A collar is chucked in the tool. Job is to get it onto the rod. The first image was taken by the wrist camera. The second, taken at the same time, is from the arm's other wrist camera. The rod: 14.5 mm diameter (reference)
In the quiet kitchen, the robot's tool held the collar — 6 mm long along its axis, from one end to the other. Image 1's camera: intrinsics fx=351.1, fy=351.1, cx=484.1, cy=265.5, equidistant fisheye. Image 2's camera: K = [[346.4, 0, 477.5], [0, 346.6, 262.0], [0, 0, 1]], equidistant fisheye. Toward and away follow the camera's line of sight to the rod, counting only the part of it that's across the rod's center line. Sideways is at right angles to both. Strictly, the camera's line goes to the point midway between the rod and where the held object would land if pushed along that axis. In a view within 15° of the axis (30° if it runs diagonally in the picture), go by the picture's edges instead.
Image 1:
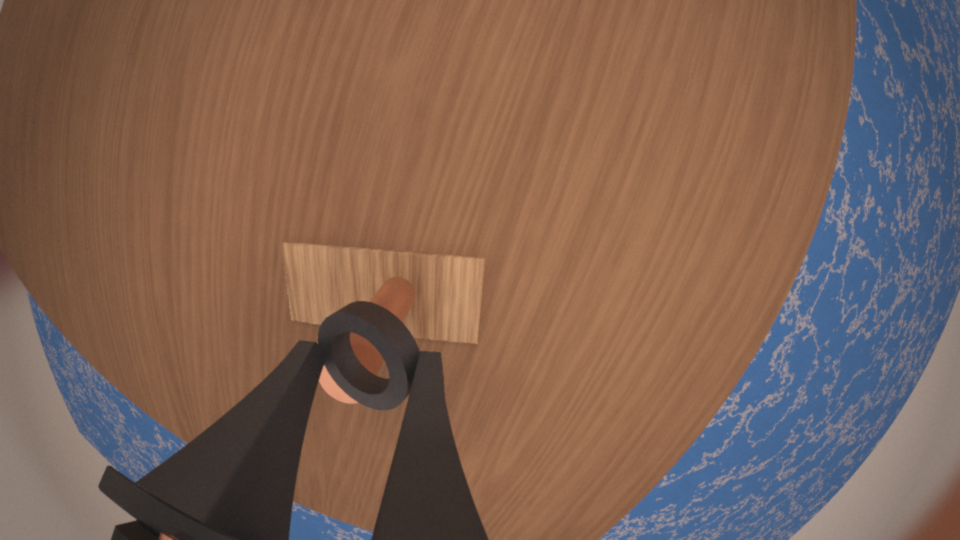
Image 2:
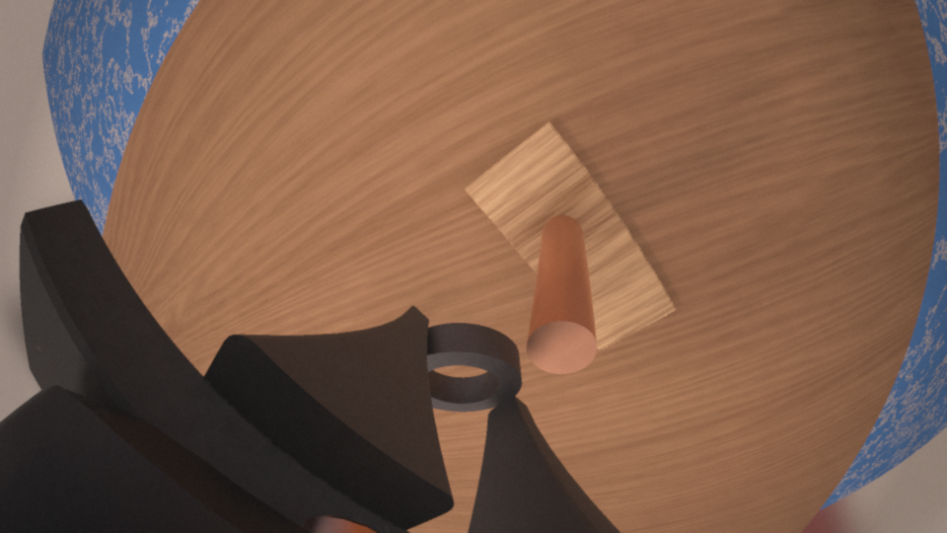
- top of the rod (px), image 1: (342, 382)
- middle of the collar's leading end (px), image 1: (376, 349)
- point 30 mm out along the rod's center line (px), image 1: (292, 468)
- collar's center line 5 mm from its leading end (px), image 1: (363, 361)
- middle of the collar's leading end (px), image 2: (460, 358)
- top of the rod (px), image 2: (561, 349)
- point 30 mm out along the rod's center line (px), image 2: (552, 484)
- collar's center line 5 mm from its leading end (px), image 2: (460, 380)
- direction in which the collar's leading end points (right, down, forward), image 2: [-0.01, -0.65, 0.76]
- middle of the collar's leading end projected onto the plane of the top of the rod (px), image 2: (467, 341)
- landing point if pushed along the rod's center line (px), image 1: (383, 337)
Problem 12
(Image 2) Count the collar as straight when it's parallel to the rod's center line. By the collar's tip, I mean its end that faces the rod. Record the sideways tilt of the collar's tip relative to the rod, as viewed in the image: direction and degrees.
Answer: Left, 14°
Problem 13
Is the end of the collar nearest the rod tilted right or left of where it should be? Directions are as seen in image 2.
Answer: left
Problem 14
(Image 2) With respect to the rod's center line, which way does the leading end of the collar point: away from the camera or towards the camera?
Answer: towards
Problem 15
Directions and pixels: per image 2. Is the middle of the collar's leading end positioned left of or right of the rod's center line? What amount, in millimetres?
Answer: 19.5 mm left
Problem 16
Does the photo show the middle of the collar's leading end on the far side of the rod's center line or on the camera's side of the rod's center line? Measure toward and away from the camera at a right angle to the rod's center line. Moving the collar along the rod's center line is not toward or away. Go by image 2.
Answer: far side
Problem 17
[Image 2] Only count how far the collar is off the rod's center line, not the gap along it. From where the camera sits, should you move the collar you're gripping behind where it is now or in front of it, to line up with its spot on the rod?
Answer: In front
